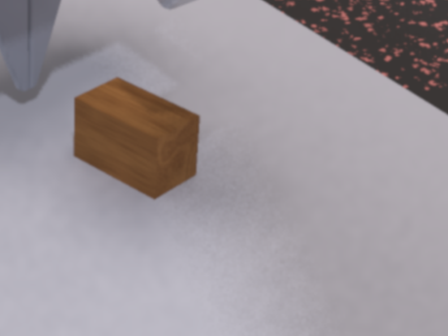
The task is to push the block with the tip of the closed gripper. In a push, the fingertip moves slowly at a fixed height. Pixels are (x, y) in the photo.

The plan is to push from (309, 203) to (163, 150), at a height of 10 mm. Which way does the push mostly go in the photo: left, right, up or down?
left

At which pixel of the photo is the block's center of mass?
(135, 136)

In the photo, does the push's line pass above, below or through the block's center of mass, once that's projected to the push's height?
Through it

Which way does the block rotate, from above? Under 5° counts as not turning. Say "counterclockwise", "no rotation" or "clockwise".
no rotation
